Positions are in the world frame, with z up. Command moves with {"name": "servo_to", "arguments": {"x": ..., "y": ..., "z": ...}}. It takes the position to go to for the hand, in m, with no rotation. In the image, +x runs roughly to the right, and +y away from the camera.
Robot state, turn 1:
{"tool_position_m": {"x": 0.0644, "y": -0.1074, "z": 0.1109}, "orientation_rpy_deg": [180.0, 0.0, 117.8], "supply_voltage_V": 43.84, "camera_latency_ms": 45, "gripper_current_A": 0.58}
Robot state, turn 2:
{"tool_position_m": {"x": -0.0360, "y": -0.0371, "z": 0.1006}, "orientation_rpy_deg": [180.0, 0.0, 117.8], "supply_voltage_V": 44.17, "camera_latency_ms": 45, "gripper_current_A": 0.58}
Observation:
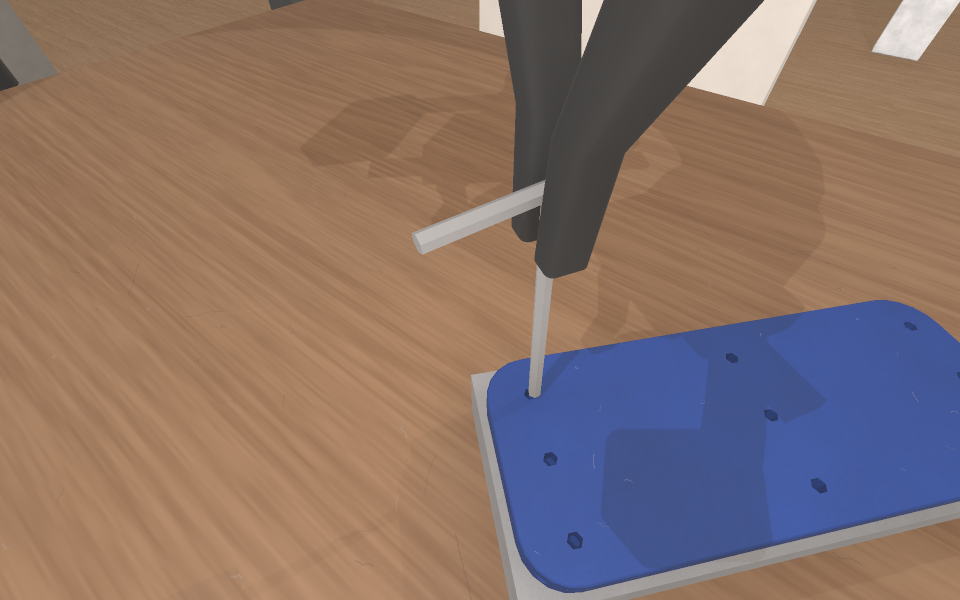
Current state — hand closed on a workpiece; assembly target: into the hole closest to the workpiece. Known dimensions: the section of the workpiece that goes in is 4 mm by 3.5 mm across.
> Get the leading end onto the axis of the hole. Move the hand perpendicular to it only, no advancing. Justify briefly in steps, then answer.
Now at {"x": -0.0360, "y": -0.0371, "z": 0.1006}
Move by {"x": -0.0010, "y": 0.0007, "z": 0.0000}
x: -0.0360 - 0.0010 = -0.0370
y: -0.0371 + 0.0007 = -0.0364
z: 0.1006 + 0.0000 = 0.1006
Final answer: {"name": "servo_to", "arguments": {"x": -0.0370, "y": -0.0364, "z": 0.1006}}
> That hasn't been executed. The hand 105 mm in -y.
{"name": "servo_to", "arguments": {"x": -0.0360, "y": -0.1421, "z": 0.1006}}
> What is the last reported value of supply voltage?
44.17 V
